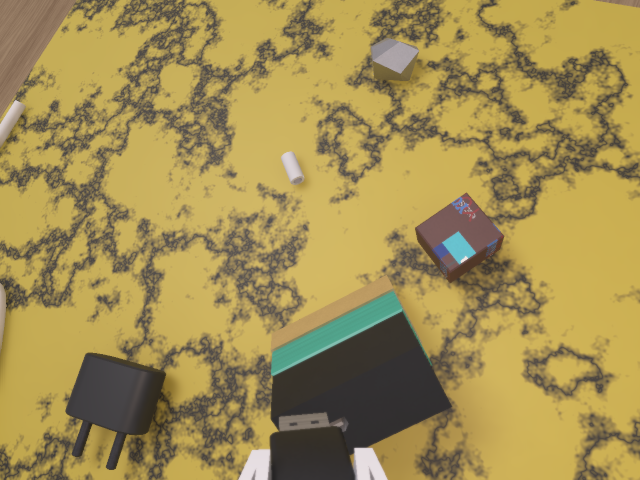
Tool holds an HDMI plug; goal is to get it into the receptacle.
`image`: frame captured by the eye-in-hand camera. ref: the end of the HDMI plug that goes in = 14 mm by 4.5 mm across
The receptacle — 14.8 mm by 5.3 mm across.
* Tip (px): [302, 420]
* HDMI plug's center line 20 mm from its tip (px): [311, 469]
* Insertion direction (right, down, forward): [-0.06, -0.30, 0.95]
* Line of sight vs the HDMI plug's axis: 36 degrees
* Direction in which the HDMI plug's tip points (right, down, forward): [-0.14, -0.26, 0.96]
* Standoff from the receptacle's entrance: 13.7 mm
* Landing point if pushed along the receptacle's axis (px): [301, 392]
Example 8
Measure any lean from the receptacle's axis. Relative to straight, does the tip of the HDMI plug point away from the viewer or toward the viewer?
away
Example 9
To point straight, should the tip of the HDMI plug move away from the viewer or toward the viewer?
toward
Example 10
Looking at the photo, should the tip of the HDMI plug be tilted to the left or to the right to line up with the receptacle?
To the right.
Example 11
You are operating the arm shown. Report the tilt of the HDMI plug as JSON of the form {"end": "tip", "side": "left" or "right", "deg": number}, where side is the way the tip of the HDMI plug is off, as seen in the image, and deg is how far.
{"end": "tip", "side": "left", "deg": 5}
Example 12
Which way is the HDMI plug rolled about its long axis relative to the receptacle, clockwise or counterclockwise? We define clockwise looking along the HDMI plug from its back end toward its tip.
Clockwise
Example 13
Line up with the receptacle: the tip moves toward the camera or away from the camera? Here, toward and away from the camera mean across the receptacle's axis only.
Away
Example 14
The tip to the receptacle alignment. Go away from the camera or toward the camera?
Away
